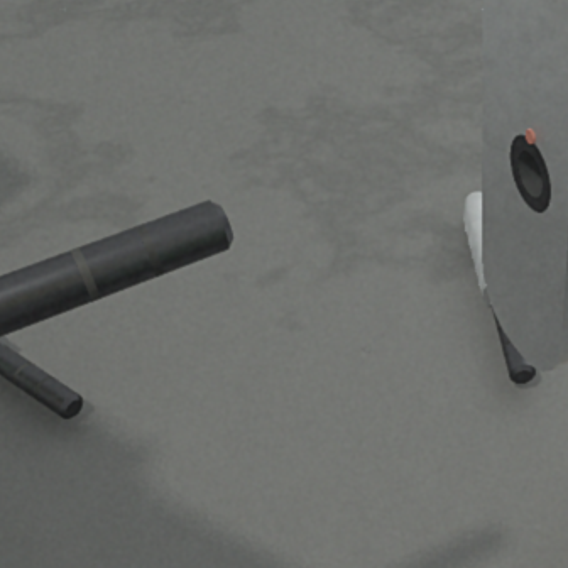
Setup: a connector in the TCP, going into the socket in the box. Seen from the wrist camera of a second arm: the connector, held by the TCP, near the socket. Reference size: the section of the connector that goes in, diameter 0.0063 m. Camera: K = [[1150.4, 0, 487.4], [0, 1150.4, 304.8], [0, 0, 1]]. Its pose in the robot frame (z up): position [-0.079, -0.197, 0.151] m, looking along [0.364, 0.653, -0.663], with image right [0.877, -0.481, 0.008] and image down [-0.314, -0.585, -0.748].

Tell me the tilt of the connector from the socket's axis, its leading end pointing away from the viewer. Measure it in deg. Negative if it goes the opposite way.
-1
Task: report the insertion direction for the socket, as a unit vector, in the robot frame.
[1.00, 0.00, 0.00]
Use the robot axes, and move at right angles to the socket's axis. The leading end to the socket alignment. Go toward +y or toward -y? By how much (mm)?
0 mm
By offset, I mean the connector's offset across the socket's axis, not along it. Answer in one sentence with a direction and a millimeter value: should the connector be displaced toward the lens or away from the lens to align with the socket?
It should be displaced 4 mm away from the lens.
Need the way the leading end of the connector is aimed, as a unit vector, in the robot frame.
[1.00, 0.02, 0.07]
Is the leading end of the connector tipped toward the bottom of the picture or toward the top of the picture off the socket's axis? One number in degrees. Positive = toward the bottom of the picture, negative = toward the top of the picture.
-4
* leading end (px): (226, 221)
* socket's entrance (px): (530, 173)
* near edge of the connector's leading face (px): (228, 220)
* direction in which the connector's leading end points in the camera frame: [0.86, -0.38, 0.33]
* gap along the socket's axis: 42 mm
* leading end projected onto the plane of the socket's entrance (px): (530, 130)
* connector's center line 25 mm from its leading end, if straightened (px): (8, 286)
